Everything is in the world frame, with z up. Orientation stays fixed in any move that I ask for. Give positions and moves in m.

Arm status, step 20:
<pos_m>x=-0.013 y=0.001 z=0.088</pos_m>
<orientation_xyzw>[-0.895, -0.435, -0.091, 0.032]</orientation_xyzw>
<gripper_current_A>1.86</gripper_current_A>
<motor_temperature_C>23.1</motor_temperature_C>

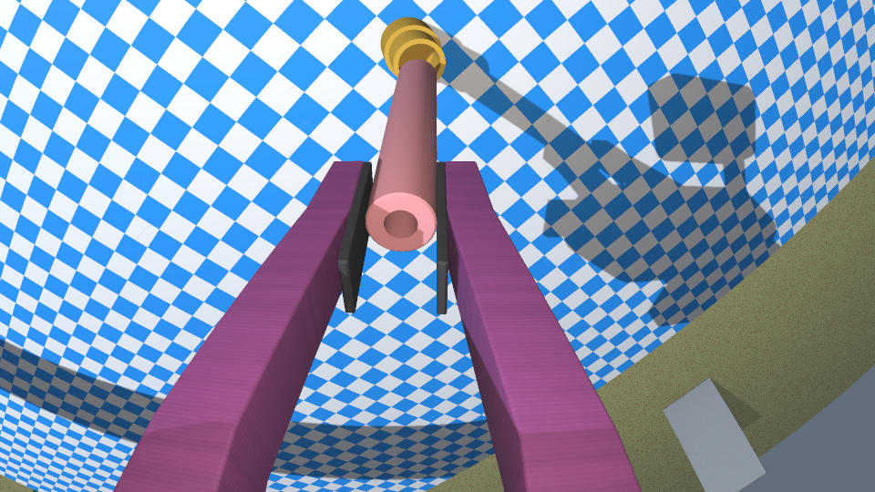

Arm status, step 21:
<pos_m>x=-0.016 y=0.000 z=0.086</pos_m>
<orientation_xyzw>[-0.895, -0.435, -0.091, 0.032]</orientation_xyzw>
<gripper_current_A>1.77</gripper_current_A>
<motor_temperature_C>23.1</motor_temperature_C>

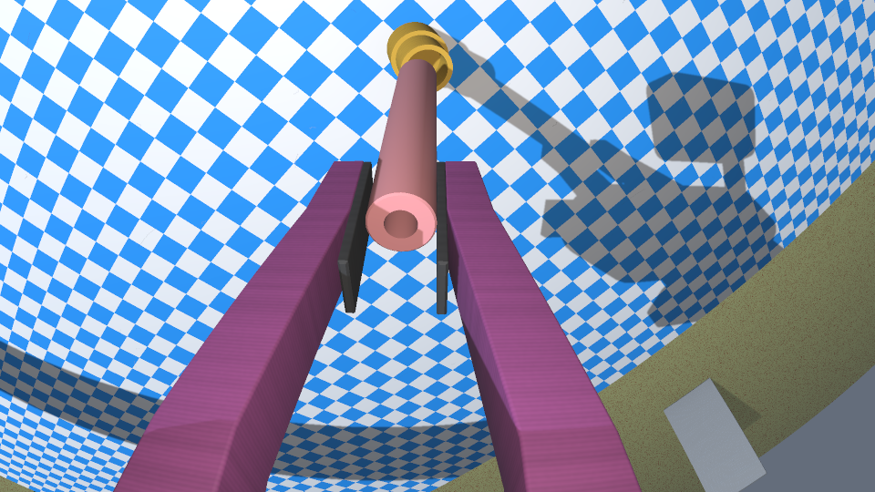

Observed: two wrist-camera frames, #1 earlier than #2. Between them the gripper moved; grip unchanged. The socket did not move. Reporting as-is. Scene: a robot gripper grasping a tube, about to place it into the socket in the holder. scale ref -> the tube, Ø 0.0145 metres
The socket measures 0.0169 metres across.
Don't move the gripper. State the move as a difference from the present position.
x=0.000 y=0.000 z=0.000
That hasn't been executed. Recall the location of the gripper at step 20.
x=-0.013 y=0.001 z=0.088
